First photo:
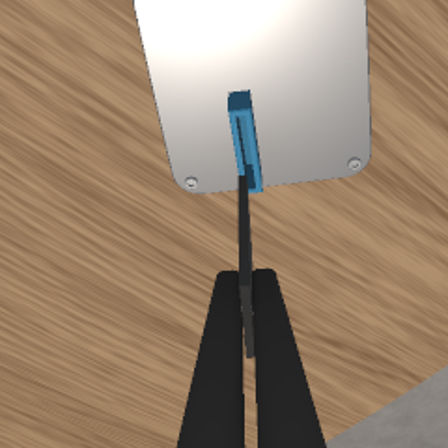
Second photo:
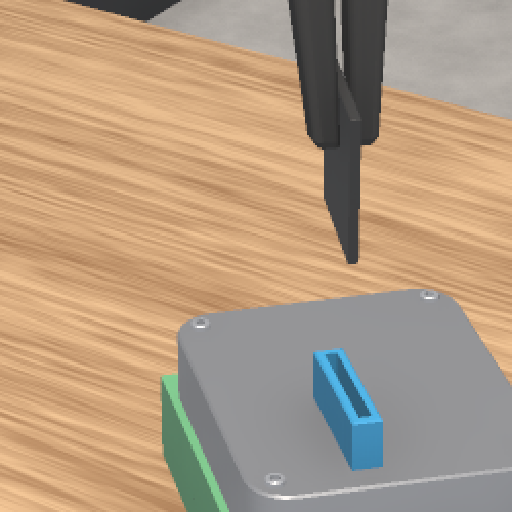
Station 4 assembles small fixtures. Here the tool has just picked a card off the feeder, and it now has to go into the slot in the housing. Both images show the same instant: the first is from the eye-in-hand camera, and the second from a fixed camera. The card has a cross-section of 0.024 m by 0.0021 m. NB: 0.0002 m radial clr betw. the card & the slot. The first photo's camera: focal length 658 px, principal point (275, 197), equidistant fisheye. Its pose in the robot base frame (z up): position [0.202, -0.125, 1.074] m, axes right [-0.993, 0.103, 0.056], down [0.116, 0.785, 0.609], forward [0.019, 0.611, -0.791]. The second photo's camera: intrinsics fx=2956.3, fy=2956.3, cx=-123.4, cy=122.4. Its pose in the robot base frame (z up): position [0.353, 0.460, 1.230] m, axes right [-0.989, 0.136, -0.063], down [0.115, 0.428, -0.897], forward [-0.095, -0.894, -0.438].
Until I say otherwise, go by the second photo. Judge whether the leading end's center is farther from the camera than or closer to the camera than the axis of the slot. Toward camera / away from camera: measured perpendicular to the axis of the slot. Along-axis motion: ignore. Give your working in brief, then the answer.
The second photo: leading end at (340, 230), slot at (347, 384)
The first photo: leading end at (245, 214), slot at (246, 154)
Let g be the gap along the axis, d the offset away from the second photo's camera, and s the offset to the right in the second photo
s ≈ -1.6 mm
In the second photo it looks 29.5 mm out along the axis: 0.85 g + 0.52 d = 29.5
In the first photo it looks 14.0 mm out along the axis: 0.56 g - 0.82 d + 0.15 s = 14.0
Solving: g = 32.0 mm, d = 4.5 mm
So: farther
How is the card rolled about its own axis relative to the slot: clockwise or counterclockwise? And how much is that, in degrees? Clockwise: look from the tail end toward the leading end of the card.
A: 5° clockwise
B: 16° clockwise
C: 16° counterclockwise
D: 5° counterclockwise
A
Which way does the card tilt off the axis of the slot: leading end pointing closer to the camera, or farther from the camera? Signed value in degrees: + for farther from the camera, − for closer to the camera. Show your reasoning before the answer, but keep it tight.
If it were straight, the card would be seen about 62° from end-on
It's seen about 57° from end-on
Its tail end leans 62 - 57 = 5° closer to the camera, so its leading end points farther from the camera
So: 5
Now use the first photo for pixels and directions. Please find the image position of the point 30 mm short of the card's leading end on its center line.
(247, 317)
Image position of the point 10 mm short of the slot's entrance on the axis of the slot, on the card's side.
(247, 175)
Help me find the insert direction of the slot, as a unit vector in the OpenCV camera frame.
[-0.06, -0.61, 0.79]
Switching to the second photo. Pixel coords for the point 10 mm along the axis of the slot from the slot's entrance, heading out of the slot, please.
(348, 340)
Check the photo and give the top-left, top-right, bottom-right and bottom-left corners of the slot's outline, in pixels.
(324, 354), (337, 352), (371, 415), (358, 417)
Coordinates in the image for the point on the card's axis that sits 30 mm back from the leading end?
(343, 96)
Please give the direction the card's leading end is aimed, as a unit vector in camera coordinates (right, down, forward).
[0.07, 0.86, 0.51]
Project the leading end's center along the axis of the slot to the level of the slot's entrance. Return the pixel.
(339, 372)
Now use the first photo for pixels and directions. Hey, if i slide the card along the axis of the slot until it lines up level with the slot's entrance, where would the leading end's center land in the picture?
(242, 140)
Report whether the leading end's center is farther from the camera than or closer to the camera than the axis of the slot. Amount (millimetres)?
closer, 4.6 mm
